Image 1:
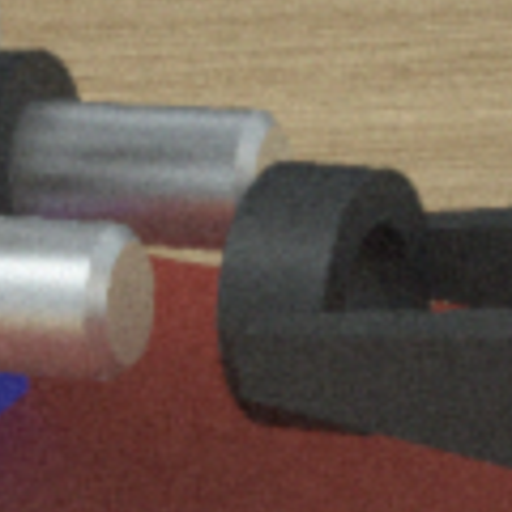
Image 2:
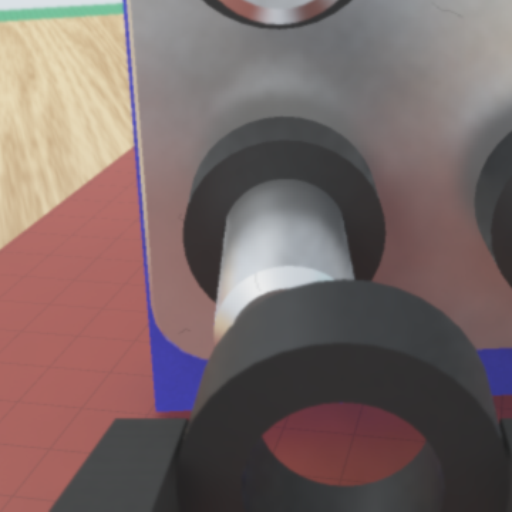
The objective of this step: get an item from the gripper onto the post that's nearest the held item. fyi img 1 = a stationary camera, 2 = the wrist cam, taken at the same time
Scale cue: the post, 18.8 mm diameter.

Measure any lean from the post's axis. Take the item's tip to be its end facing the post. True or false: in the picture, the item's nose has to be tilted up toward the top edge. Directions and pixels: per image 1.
False
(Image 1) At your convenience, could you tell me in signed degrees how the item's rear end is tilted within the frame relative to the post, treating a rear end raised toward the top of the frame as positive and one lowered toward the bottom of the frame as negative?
-2°
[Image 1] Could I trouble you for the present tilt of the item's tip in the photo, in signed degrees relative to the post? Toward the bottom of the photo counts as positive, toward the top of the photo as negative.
-2°
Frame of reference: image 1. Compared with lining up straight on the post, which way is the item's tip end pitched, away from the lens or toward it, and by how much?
Away from the lens, 5°
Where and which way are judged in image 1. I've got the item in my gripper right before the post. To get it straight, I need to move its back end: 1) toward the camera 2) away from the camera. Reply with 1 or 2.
2
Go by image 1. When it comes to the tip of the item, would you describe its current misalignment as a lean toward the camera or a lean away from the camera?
Away
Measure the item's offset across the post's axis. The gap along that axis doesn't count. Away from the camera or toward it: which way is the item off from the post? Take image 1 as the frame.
away
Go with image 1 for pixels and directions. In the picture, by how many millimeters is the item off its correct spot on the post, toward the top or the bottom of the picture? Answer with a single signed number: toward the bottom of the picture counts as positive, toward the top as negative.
-2 mm
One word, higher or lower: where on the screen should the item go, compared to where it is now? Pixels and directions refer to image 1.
lower
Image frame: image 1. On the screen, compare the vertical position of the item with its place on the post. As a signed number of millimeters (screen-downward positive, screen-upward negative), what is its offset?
-2 mm
